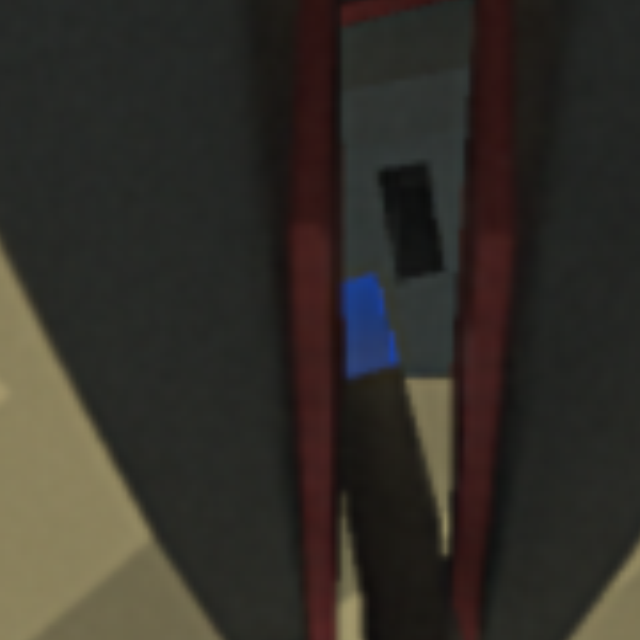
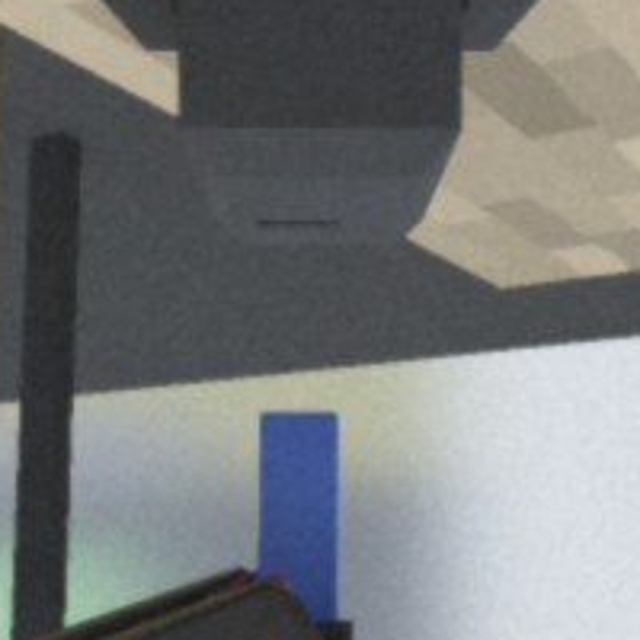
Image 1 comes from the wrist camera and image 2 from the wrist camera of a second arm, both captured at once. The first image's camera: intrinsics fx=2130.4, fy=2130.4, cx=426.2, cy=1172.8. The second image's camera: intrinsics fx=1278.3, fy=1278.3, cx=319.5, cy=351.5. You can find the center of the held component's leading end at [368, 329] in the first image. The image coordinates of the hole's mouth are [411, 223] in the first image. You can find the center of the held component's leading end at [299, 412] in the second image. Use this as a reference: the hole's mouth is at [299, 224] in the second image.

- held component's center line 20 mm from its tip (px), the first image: [393, 492]
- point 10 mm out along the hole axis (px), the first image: [409, 290]
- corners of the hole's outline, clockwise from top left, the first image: [377, 172], [426, 163], [444, 273], [397, 282]
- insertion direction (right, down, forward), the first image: [0.01, -0.70, 0.72]
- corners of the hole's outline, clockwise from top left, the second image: [255, 220], [342, 220], [341, 227], [257, 227]
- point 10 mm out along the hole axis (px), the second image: [299, 355]
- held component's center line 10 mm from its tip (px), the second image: [299, 544]
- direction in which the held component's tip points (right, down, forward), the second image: [0.00, -0.99, 0.17]
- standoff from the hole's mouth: 14 mm
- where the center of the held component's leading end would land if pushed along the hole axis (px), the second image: [300, 229]
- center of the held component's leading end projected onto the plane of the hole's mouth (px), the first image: [375, 231]
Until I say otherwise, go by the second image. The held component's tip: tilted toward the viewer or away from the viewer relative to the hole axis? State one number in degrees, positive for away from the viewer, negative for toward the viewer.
5
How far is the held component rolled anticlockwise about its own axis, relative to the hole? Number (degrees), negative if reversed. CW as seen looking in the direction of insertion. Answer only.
4
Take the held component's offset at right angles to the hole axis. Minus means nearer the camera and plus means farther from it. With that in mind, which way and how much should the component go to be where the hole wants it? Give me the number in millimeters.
-2 mm
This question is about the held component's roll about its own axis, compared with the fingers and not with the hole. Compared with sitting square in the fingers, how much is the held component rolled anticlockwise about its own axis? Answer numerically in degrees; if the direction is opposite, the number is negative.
16
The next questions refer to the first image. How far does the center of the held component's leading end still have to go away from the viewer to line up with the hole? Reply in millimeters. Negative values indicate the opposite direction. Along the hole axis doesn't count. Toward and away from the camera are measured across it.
-1
